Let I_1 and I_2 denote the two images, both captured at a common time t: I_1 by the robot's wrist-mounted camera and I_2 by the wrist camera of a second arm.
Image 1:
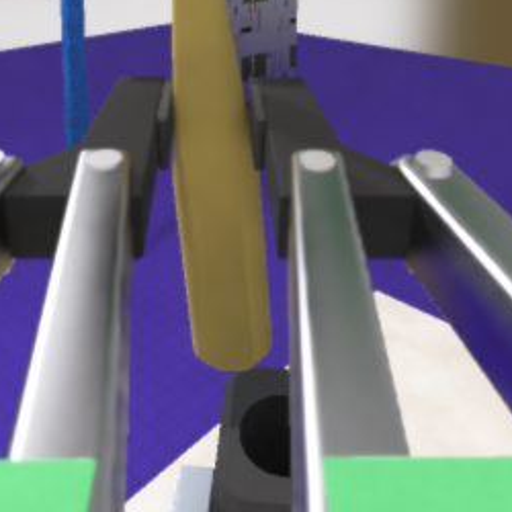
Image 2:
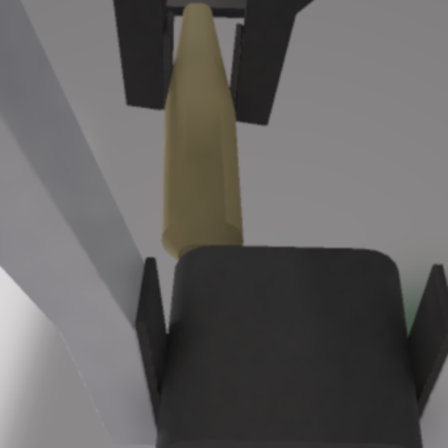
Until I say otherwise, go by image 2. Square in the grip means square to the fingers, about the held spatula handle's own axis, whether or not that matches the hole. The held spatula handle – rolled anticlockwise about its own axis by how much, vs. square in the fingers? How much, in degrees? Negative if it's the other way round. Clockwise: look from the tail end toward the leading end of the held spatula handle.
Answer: -4

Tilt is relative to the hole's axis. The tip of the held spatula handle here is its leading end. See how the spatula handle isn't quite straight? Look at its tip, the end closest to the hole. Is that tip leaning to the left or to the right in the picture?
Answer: Right

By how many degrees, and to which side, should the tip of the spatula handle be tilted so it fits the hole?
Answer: 4° to the left

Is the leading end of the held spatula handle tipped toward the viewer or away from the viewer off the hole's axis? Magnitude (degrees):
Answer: away, 1°

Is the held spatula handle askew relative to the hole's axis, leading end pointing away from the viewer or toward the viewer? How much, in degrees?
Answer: away, 1°

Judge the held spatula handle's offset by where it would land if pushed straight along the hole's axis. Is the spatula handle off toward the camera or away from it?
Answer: away

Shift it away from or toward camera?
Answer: Toward

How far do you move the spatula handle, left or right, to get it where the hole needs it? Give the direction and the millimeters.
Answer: 13.0 mm right

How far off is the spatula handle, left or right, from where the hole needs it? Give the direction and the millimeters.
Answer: 13.0 mm left

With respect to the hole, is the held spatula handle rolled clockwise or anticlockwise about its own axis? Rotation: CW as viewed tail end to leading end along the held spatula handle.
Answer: anticlockwise
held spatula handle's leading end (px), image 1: [234, 357]
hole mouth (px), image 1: [296, 434]
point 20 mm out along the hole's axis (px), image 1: [299, 356]
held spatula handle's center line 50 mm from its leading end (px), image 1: [212, 141]
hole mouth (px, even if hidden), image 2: [271, 306]
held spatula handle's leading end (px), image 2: [203, 256]
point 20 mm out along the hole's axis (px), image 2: [271, 226]
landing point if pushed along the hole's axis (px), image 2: [198, 316]
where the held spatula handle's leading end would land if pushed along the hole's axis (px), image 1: [234, 414]

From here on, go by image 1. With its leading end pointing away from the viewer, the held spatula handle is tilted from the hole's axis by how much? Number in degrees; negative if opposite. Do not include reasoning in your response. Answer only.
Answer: 1
